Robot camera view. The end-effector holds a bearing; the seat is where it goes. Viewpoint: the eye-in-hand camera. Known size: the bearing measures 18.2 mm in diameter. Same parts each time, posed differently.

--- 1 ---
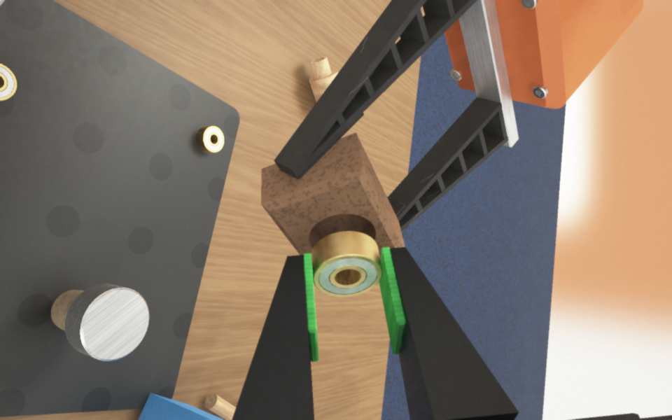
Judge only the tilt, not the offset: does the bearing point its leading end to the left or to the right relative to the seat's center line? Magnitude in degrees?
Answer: 0 degrees

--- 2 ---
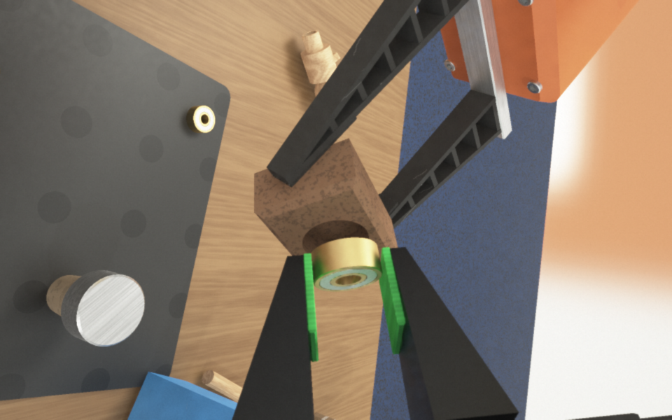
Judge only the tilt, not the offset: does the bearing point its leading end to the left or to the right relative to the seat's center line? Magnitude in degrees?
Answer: left, 1 degree

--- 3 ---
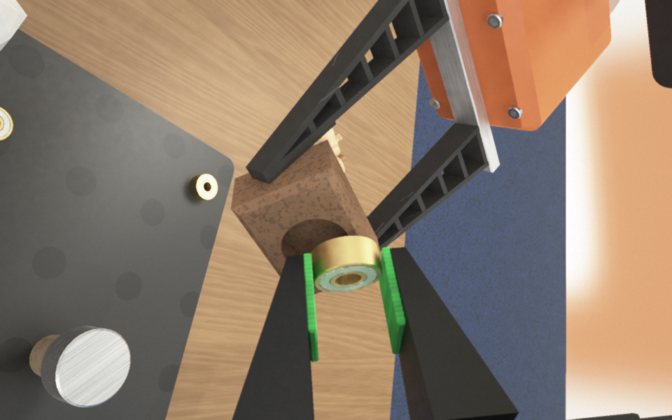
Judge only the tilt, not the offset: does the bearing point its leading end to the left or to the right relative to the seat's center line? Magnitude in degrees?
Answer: left, 1 degree

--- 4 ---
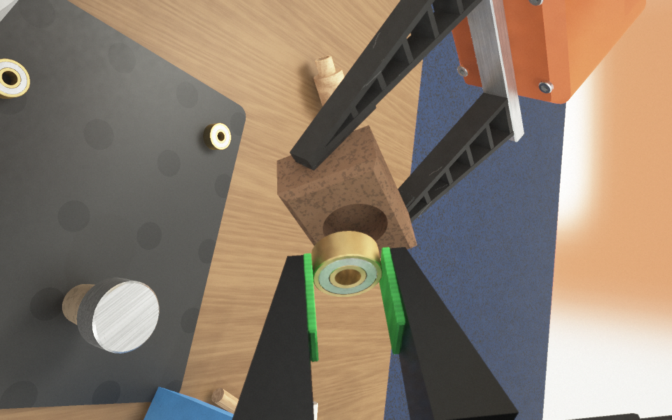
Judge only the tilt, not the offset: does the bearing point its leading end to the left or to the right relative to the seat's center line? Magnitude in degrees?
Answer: 0 degrees

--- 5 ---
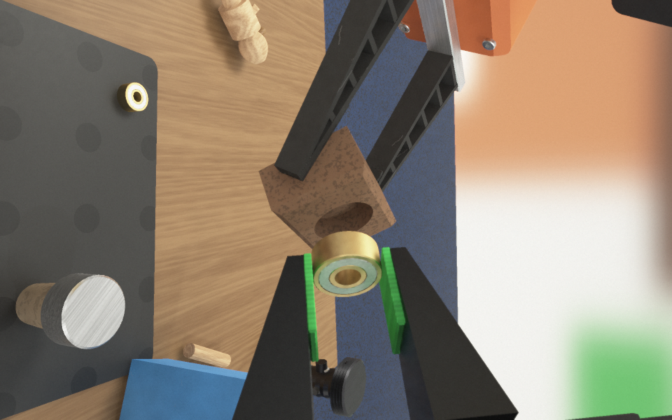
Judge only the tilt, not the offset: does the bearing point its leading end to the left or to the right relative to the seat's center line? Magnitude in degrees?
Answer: right, 11 degrees

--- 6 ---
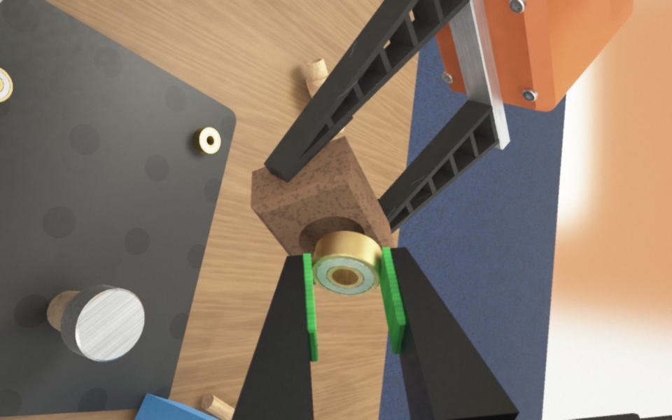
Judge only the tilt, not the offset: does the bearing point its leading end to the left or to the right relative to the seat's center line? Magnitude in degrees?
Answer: right, 13 degrees
